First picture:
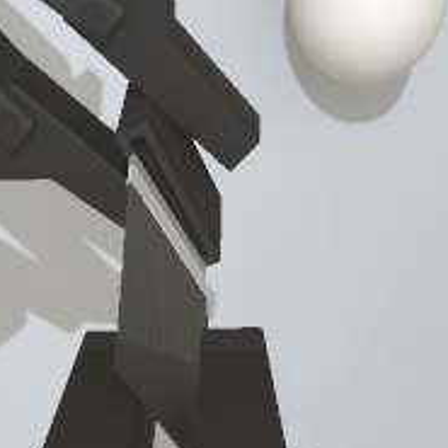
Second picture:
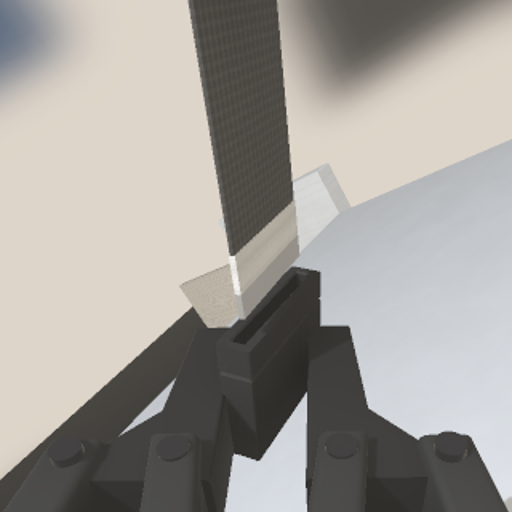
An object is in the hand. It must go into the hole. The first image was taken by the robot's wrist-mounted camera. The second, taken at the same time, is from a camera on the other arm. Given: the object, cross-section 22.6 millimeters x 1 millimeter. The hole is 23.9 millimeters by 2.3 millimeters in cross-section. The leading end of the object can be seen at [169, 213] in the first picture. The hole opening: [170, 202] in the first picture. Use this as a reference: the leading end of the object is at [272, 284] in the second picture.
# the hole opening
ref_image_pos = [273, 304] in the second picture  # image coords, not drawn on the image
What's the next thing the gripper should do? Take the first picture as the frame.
Swing the object's back end 3 degrees left, pivoting on its leading end. Twist it 3 degrees clockwise, as seen from its back end. Then push it straight in.
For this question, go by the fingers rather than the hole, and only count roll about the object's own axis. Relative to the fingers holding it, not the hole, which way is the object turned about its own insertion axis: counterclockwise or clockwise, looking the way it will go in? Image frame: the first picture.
Counterclockwise
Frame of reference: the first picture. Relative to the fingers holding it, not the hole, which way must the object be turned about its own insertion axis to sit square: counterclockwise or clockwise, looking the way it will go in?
Clockwise
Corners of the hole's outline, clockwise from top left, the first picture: [129, 141], [142, 136], [207, 256], [195, 261]
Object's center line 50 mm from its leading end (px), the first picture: [170, 406]
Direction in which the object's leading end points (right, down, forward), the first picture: [-0.09, -0.65, 0.76]
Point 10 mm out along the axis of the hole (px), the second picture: [269, 248]
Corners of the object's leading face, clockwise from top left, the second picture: [294, 255], [299, 255], [244, 319], [238, 318]
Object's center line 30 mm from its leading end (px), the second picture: [247, 77]
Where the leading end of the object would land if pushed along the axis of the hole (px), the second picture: [273, 304]
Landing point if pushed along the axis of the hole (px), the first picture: [170, 202]
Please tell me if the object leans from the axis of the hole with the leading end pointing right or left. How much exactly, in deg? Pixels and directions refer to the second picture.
Right, 3 degrees
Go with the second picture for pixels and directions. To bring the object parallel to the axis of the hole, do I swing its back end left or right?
Right
